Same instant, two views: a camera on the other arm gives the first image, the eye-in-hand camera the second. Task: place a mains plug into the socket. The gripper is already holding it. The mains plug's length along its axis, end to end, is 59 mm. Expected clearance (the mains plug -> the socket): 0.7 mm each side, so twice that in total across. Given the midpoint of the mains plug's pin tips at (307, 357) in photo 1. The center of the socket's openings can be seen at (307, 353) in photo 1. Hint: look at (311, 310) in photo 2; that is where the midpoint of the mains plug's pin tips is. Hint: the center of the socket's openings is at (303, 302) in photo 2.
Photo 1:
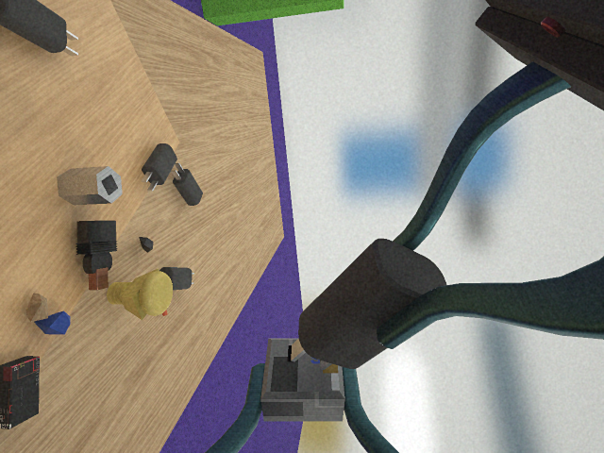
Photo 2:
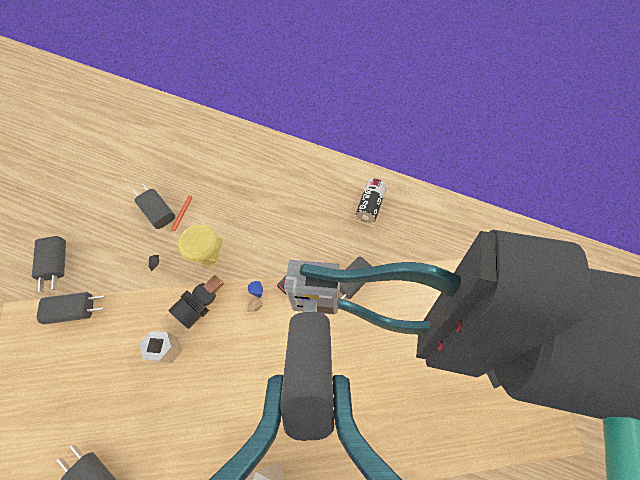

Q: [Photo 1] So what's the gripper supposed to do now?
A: Swing the mains plug's rear end 30° left and 9° to the far side, pivoting on its leading end. Move the mains plug 4.7 mm to the far side. Then guide it straight in.

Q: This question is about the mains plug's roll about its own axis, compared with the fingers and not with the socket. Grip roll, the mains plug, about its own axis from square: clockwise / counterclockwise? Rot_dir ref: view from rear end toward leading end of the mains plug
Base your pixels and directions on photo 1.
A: Counterclockwise
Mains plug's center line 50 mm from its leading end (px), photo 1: (393, 287)
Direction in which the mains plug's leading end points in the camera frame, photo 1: [-0.51, 0.65, 0.57]
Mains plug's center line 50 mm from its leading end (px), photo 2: (308, 397)
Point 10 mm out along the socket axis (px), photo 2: (300, 321)
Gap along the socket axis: 3.9 mm
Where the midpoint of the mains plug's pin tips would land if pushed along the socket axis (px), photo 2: (312, 303)
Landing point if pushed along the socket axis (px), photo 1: (307, 364)
